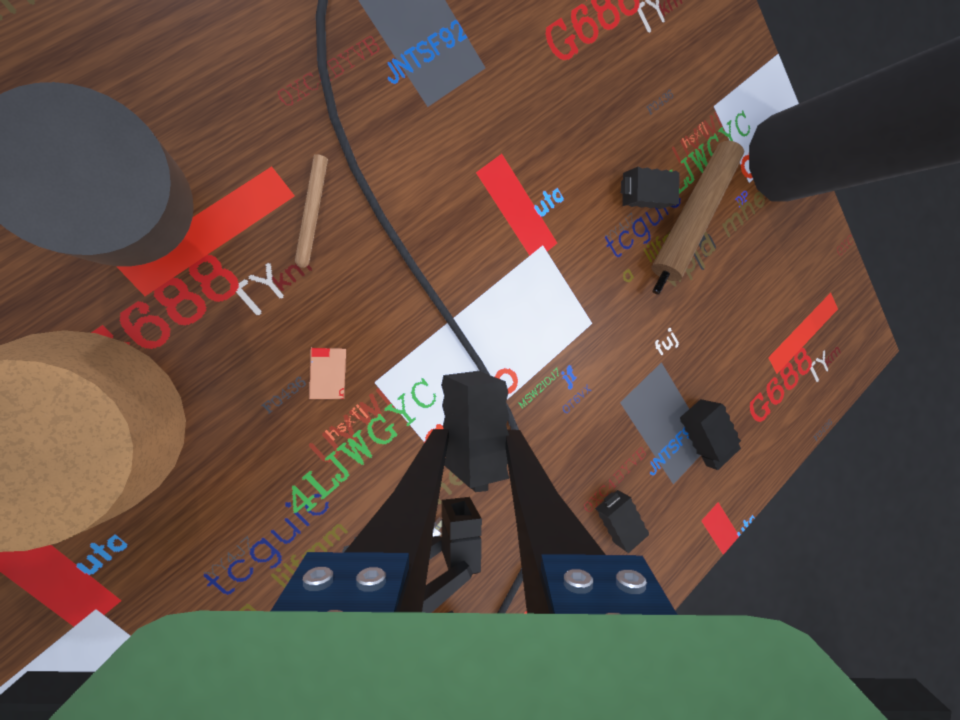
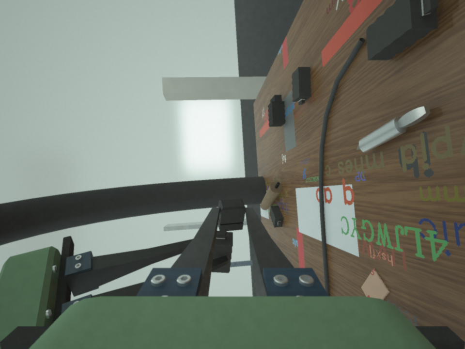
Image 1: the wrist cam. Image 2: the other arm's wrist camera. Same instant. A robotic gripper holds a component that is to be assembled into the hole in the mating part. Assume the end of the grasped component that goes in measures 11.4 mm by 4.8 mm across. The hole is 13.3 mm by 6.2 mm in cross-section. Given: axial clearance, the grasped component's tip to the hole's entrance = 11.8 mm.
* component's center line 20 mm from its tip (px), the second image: (219, 248)
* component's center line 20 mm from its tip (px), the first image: (474, 437)
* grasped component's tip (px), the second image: (220, 232)
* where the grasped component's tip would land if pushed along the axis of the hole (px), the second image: (221, 222)
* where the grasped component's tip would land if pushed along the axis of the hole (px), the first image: (475, 515)
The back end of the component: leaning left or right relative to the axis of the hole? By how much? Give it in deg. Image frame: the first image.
2° left
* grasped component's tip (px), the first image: (475, 486)
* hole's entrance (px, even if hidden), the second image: (229, 225)
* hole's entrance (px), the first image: (460, 508)
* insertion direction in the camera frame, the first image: [-0.01, 0.99, 0.17]
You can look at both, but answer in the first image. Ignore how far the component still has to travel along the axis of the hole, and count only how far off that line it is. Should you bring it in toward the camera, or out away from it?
Out away from it
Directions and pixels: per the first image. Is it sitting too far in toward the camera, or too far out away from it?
Too far in toward the camera
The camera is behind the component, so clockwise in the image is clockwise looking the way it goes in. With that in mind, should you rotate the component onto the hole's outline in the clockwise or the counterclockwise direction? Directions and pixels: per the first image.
Rotate it in the clockwise direction.
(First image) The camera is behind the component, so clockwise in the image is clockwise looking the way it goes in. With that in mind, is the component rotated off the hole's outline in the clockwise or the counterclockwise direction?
It's rotated off in the counterclockwise direction.
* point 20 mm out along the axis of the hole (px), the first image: (461, 461)
